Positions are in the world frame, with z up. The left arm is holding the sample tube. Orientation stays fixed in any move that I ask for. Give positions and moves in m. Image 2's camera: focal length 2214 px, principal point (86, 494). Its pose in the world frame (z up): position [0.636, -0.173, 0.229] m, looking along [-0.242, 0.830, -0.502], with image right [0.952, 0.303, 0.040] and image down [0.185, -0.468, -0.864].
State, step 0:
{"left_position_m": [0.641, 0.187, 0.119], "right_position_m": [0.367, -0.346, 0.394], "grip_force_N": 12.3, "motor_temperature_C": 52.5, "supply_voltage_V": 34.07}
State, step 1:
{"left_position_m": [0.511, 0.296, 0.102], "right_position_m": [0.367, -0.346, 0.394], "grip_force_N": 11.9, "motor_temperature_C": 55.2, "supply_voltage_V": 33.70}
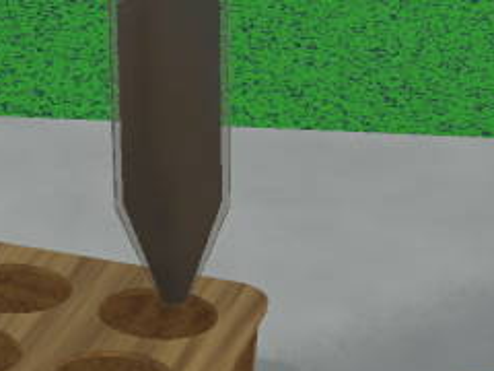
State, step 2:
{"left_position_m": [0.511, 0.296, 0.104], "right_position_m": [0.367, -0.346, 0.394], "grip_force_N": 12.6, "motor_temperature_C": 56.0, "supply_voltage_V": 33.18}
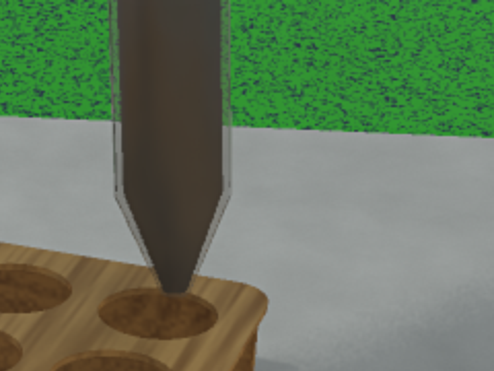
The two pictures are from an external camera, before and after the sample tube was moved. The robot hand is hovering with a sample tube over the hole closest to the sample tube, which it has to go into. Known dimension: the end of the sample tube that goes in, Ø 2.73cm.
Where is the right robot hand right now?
[0.367, -0.346, 0.394]

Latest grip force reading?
12.6 N

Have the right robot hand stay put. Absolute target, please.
[0.367, -0.346, 0.394]
